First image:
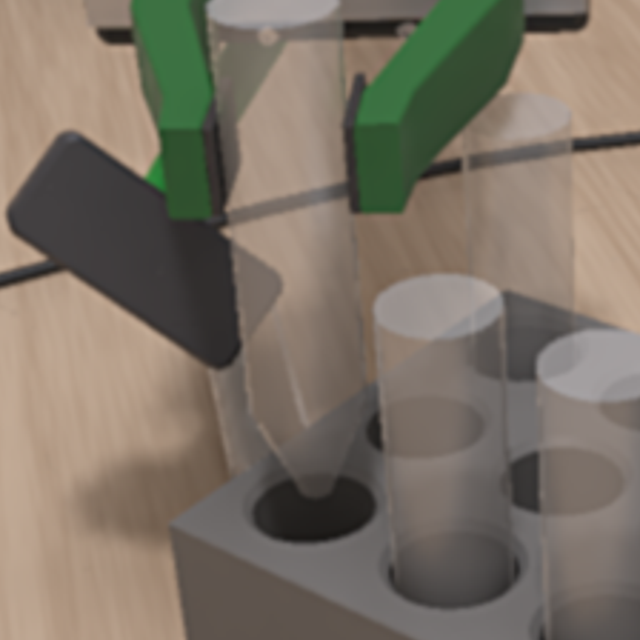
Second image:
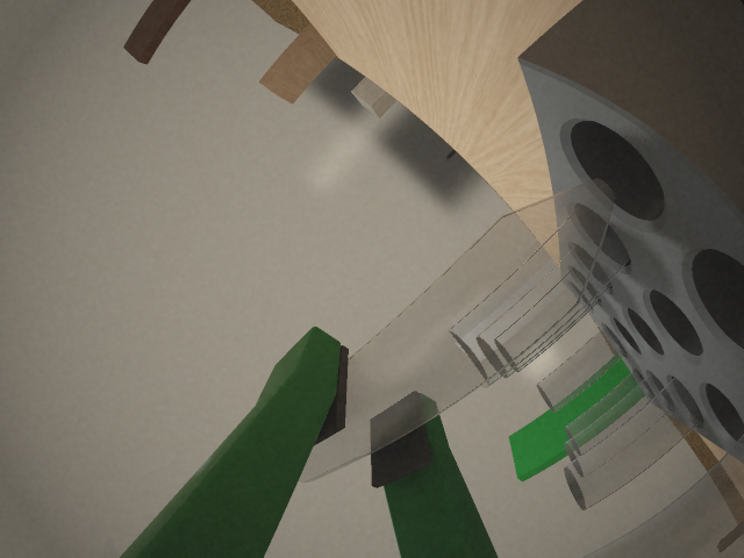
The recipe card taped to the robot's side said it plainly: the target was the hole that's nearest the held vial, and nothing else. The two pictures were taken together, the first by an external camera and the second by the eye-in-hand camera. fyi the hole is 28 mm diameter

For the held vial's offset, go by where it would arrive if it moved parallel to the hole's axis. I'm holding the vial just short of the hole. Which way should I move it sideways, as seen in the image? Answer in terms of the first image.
Left.
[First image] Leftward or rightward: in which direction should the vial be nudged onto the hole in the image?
Leftward
